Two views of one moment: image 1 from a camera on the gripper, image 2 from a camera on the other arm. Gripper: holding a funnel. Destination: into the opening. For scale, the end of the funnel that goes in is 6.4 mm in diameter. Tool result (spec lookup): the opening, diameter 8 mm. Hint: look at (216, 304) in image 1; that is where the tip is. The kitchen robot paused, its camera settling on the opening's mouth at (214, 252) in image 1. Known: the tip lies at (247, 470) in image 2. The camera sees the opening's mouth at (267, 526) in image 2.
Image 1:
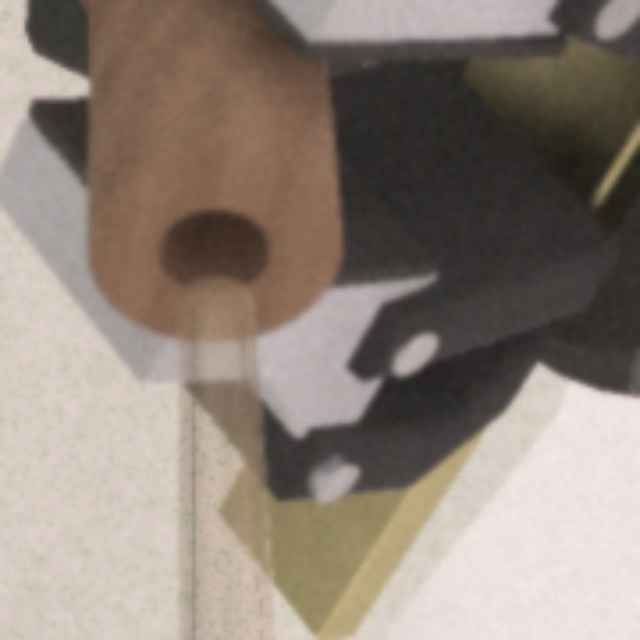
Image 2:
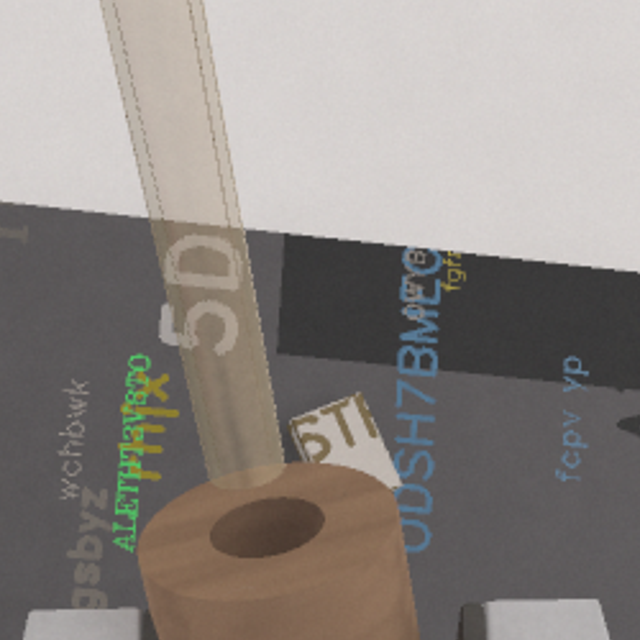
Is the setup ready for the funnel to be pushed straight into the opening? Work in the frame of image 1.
No. Shift the funnel 1 mm closer to the camera. Then slide it straight in.
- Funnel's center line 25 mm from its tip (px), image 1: (225, 584)
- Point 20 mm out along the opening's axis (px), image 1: (222, 464)
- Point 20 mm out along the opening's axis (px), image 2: (212, 255)
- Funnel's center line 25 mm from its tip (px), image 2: (174, 113)
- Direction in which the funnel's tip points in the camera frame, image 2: [0.18, 0.91, 0.37]
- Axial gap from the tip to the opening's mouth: 5 mm
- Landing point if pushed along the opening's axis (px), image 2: (259, 529)
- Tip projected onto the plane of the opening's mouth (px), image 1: (214, 258)
